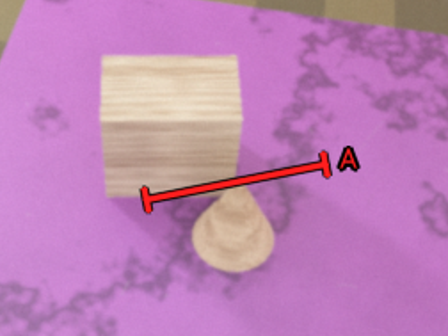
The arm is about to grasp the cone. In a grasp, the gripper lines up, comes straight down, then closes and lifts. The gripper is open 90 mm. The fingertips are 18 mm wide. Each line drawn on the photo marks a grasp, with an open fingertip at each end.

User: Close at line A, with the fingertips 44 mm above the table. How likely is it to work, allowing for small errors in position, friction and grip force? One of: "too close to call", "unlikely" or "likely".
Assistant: likely
